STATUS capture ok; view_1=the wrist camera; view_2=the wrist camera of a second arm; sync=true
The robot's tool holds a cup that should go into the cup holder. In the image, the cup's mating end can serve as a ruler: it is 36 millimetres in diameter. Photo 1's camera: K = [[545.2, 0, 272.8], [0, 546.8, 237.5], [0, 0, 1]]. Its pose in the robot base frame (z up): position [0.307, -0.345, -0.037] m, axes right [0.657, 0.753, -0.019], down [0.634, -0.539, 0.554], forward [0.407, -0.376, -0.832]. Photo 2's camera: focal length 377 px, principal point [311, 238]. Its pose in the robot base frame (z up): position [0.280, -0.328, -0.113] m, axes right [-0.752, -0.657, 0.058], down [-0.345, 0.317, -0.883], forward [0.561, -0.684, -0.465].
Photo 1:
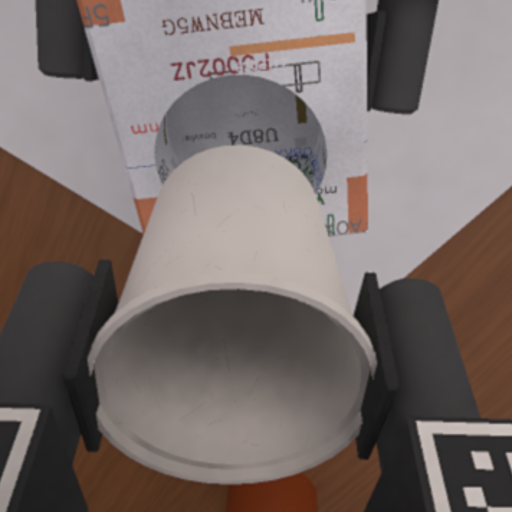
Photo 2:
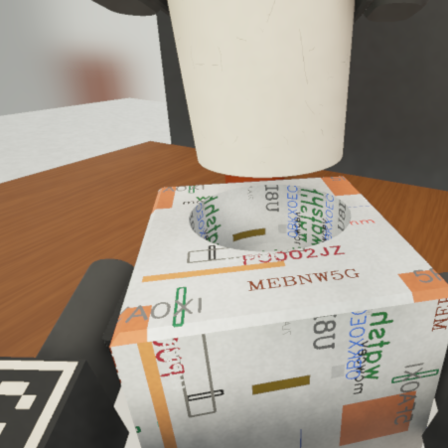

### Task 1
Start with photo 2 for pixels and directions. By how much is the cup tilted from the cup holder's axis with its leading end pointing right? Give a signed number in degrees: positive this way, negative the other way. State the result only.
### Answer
1

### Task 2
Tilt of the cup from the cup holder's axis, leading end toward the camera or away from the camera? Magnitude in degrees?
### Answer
0°

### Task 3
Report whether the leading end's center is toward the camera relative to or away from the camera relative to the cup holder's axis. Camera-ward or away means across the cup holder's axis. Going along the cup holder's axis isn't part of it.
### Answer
away

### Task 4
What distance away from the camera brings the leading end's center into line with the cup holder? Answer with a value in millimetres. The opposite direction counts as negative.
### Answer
-8.7

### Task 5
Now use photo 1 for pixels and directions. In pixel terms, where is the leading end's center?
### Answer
[238, 220]

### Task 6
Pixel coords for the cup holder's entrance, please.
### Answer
[241, 160]

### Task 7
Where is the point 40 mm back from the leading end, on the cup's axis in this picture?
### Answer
[234, 354]

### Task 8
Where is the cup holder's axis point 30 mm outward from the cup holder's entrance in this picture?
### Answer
[236, 231]

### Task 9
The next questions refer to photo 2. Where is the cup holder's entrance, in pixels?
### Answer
[271, 211]

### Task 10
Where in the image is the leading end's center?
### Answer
[271, 154]

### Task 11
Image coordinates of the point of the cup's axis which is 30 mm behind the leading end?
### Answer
[264, 16]

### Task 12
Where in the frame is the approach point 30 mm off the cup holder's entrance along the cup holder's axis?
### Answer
[267, 81]

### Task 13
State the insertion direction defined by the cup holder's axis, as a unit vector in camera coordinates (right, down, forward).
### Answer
[-0.02, 0.88, 0.47]

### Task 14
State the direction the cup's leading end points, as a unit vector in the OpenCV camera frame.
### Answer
[0.00, 0.88, 0.47]

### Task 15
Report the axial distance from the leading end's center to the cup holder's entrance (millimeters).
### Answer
12.1 mm

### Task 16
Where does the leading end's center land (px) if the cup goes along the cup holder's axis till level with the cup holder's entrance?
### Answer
[272, 198]

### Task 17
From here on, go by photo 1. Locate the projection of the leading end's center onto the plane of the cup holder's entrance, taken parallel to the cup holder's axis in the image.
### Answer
[239, 193]
